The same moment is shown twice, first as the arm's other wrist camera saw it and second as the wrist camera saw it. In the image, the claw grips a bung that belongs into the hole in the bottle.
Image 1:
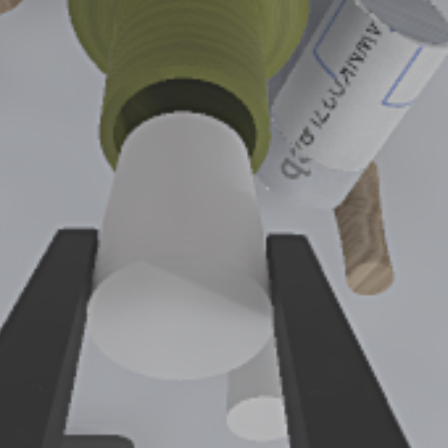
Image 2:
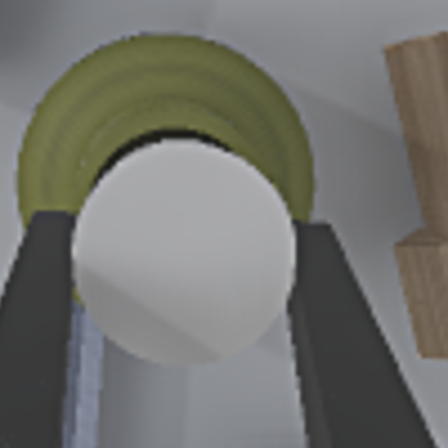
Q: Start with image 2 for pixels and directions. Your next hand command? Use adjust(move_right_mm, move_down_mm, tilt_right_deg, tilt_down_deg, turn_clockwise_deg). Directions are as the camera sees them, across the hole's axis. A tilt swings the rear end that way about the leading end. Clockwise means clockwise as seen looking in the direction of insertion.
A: adjust(0.0, -0.1, 0, 0, 0)
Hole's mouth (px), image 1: [185, 137]
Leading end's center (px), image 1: [184, 164]
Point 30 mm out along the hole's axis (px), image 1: [181, 259]
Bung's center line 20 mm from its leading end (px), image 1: [182, 247]
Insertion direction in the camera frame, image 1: [-0.03, -0.65, 0.76]
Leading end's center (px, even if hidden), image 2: [175, 221]
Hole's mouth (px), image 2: [173, 214]
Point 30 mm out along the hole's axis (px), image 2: [181, 241]
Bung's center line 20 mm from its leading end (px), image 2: [180, 239]
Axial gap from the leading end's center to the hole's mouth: 7.5 mm
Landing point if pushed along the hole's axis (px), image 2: [173, 215]
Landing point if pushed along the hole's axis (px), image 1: [185, 137]
